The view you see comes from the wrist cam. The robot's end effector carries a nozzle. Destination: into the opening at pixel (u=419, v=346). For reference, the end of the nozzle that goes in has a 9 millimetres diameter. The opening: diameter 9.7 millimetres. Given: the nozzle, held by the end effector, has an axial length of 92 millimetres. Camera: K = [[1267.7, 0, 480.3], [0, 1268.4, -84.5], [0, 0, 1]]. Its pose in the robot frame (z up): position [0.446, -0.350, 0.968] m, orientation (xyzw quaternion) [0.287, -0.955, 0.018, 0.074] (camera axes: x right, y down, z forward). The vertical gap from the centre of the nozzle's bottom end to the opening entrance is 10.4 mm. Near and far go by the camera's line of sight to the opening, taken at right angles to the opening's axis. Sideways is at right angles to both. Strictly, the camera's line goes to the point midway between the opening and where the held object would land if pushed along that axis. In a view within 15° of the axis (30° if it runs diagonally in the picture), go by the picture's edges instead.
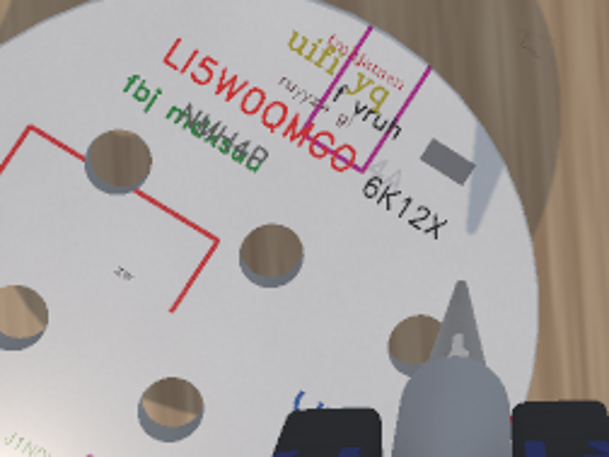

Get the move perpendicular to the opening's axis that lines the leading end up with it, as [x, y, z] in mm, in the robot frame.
[-2.4, 12.9, 0.0]
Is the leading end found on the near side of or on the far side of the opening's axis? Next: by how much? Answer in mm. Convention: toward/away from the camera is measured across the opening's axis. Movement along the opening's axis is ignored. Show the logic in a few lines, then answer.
Leading end at (461, 286), opening at (419, 346)
Gap along the axis ≈ 10.4 mm
Pushed straight in, it lands at (452, 266)
Its miss has a component of 61.3 px to the near side
Scale that way ≈ 6.39 px/mm
Offset = 61.3 / 6.39 = 9.6 mm
Final answer: Near side, 9.6 mm
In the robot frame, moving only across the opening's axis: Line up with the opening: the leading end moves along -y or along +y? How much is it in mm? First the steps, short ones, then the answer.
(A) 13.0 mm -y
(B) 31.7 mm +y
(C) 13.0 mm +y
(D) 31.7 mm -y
Move right ≈ -9.0 mm, along [-0.59, -0.81, 0.00]
Move to the far side ≈ 9.6 mm, along [-0.81, 0.59, 0.00]
y: -9.0 × -0.81 + 9.6 × 0.59 = 13.0 mm
Final answer: C
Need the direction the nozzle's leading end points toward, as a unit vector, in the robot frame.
[-0.12, -0.09, -0.99]
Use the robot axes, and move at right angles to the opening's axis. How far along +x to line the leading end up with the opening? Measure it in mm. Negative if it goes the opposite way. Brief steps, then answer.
Move right ≈ -9.0 mm, along [-0.59, -0.81, 0.00]
Move to the far side ≈ 9.6 mm, along [-0.81, 0.59, 0.00]
x: -9.0 × -0.59 + 9.6 × -0.81 = -2.5 mm
Final answer: -2.5
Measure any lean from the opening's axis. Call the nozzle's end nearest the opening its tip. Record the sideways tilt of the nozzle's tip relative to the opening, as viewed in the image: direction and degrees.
Right, 8°
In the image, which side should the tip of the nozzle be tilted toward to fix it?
Left
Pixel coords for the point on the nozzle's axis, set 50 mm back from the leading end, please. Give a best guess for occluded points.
(453, 431)
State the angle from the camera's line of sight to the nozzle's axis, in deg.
17°
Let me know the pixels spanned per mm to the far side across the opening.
6.4
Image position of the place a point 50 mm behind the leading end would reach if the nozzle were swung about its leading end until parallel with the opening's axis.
(525, 425)
